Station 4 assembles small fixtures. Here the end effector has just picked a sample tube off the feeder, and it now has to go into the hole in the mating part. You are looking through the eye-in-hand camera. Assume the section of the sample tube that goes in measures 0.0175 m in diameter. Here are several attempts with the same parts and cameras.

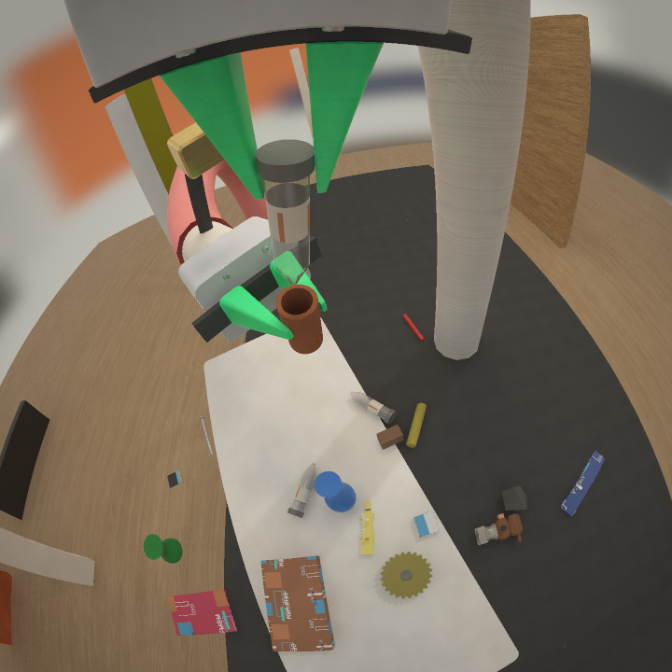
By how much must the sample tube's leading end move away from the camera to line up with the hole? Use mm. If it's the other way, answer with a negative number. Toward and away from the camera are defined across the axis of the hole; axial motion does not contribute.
-4.7
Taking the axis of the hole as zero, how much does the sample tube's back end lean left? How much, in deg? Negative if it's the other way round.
-4.9
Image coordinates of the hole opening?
(296, 300)
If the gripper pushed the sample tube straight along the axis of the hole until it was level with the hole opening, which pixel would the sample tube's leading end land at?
(296, 293)
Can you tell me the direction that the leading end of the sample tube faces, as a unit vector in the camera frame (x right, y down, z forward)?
[-0.06, 0.47, 0.88]

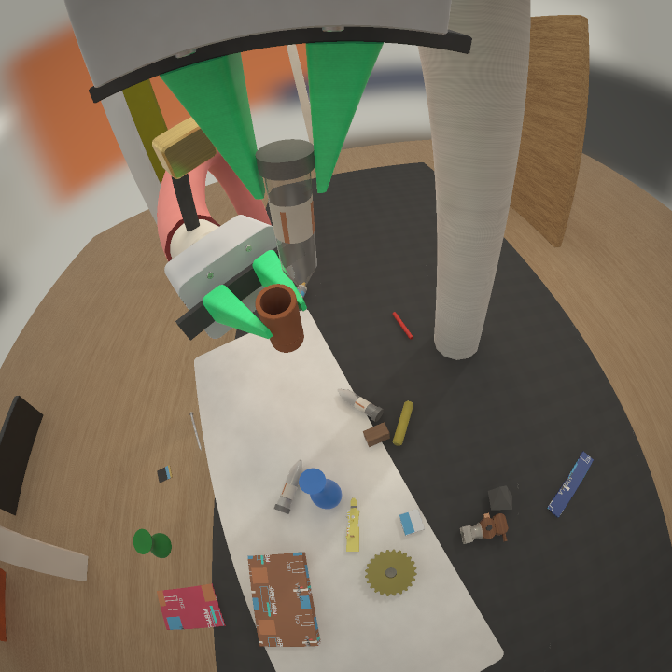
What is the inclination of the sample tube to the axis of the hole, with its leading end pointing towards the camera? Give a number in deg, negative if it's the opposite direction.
4.4
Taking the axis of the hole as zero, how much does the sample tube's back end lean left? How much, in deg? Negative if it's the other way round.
-1.1
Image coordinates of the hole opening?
(275, 300)
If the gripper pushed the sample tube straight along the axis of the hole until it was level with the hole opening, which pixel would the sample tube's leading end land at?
(304, 297)
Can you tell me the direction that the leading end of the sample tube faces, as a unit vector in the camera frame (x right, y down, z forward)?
[0.00, 0.51, 0.86]

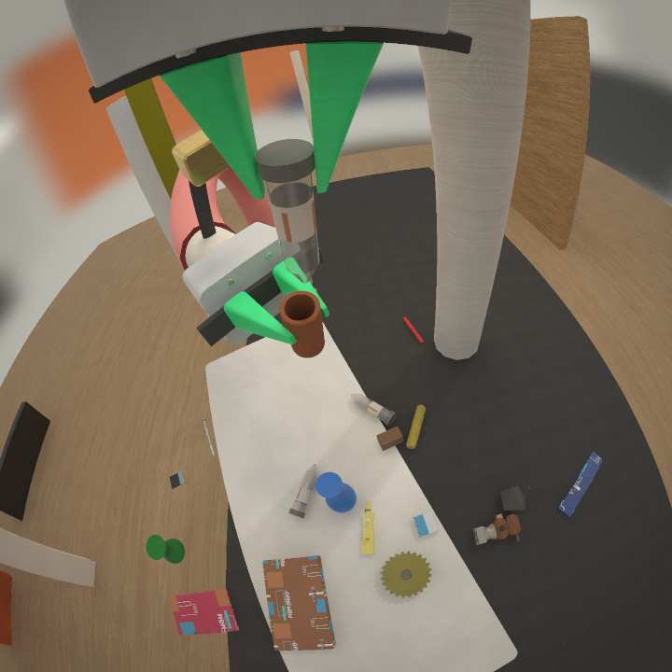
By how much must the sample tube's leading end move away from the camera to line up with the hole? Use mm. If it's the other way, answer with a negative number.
-4.2
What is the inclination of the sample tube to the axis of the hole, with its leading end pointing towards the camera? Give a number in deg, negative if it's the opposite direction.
0.0
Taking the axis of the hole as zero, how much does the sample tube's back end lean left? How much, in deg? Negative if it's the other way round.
0.0
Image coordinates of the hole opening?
(299, 307)
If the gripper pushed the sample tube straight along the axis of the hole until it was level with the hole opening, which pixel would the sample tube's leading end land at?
(308, 299)
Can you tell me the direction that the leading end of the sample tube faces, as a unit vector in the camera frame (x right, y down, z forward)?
[0.02, 0.45, 0.89]
